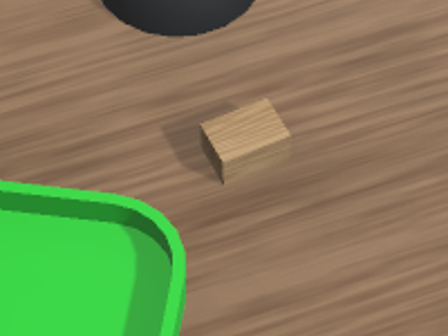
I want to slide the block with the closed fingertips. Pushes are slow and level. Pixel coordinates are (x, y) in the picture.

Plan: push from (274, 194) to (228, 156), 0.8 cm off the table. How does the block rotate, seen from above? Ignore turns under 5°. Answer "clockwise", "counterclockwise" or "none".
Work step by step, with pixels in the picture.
In the picture, it goes mostly left.
The center of mass is at (245, 141).
The push's line passes below the center of mass.
Pushing left, below the center of mass, turns it clockwise.
Answer: clockwise
